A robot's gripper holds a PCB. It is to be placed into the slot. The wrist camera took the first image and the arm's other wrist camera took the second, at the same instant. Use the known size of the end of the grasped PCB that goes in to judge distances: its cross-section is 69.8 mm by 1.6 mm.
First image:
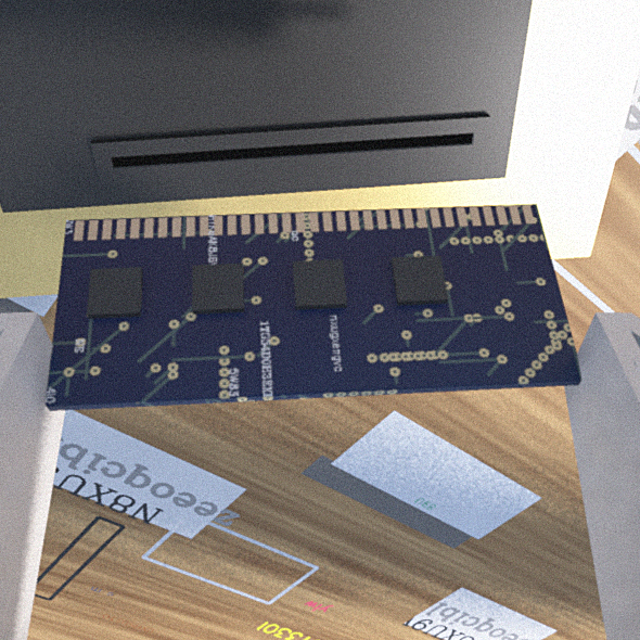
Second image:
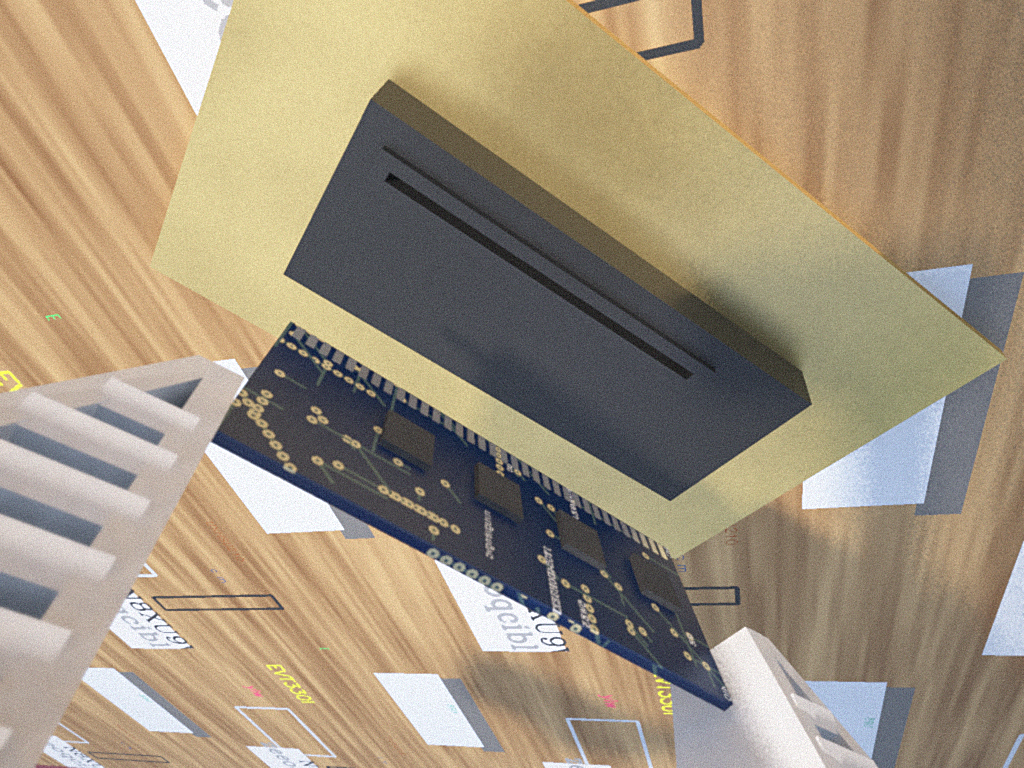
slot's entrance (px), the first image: [293, 150]
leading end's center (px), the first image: [305, 214]
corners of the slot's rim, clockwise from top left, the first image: [115, 157], [468, 134], [467, 144], [118, 167]
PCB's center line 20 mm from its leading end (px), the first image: [314, 327]
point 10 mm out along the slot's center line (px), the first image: [295, 174]
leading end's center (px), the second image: [495, 449]
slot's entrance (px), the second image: [550, 285]
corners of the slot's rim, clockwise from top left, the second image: [394, 176], [690, 372], [683, 378], [389, 185]
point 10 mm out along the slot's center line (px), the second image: [544, 315]
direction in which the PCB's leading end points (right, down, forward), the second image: [-0.06, -0.42, 0.90]
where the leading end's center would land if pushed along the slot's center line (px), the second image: [526, 308]
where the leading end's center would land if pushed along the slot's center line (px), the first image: [293, 113]
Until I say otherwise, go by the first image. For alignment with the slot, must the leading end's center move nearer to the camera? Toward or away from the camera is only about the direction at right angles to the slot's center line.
no
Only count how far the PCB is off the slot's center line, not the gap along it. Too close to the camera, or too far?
Too close.
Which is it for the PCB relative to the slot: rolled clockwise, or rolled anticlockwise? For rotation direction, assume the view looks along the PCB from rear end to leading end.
clockwise
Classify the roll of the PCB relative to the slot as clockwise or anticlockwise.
clockwise
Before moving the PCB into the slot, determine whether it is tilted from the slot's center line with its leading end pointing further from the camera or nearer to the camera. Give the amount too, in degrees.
nearer, 20°
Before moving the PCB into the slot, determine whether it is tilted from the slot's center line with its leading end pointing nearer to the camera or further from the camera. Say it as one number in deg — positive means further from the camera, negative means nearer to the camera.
-20
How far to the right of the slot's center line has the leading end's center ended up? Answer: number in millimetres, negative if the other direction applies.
+0.9
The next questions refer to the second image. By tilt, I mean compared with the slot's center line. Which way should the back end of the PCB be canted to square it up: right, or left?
It should be canted left.
